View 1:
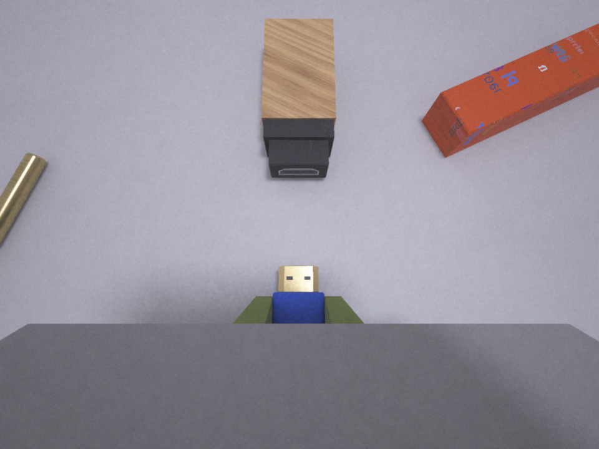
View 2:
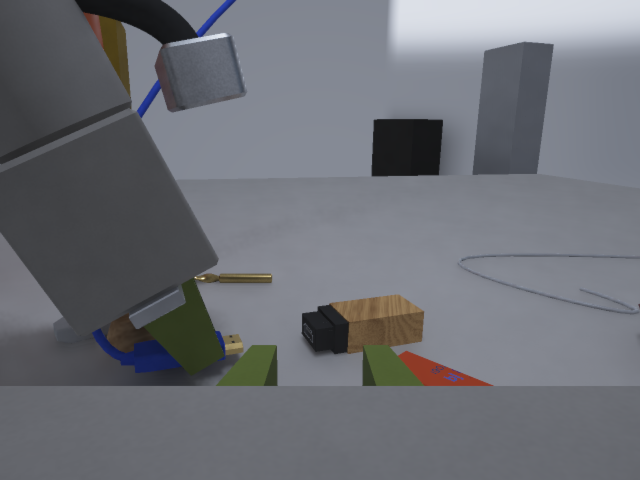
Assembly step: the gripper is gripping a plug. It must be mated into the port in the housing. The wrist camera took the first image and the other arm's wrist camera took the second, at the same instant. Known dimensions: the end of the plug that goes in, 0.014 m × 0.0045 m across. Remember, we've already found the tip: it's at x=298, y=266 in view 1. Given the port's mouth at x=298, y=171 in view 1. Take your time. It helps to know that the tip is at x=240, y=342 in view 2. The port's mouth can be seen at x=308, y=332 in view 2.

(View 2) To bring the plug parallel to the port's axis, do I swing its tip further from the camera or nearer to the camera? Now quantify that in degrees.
0°
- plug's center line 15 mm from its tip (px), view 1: x=298, y=310
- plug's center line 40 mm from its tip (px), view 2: x=156, y=354
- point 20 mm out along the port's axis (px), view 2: x=271, y=337
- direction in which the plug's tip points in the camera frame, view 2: [0.93, -0.07, 0.35]
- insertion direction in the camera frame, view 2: [0.93, -0.07, 0.35]
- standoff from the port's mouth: 36.0 mm
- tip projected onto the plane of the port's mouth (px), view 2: x=308, y=332
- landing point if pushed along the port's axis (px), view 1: x=298, y=171
